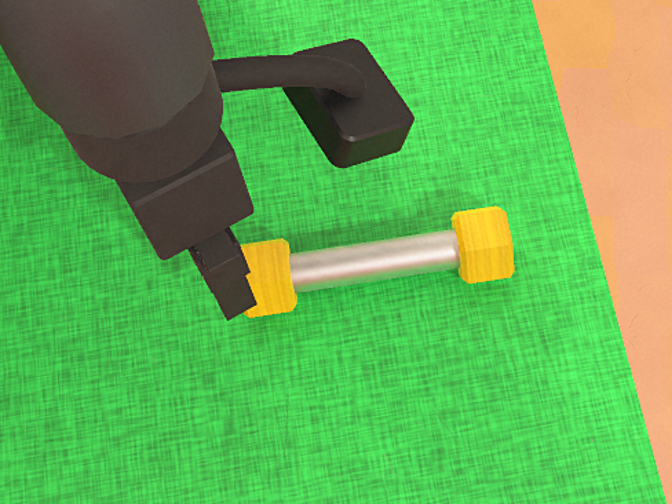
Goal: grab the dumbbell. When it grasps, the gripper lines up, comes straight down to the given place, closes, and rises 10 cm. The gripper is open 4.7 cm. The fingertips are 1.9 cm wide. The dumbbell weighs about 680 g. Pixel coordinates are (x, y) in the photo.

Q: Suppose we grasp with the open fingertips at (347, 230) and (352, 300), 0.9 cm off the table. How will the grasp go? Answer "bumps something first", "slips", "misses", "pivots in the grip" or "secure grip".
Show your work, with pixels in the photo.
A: Way in: clear.
The fingers overlap it by 2.4 cm from their tips.
Width at the pads: 2.3 cm
Once gripped, the pads press on it head-on.
Weight: about 680 g
Center of mass: (374, 260), 1.5 cm horizontally from the middle of where it's gripped
The pads can hold that.
Answer: secure grip
